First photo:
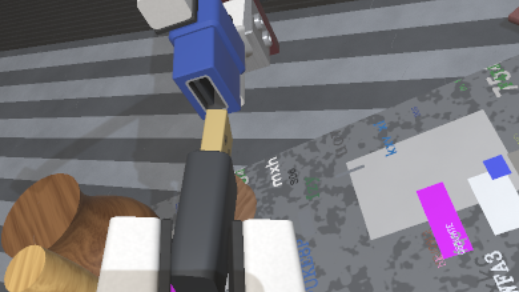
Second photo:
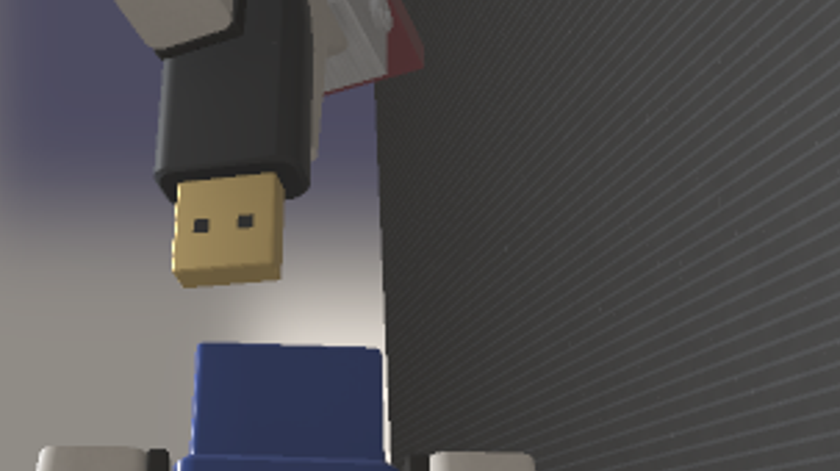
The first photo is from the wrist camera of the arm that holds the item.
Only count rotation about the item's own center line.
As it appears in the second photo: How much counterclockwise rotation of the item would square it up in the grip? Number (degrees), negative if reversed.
+10.9
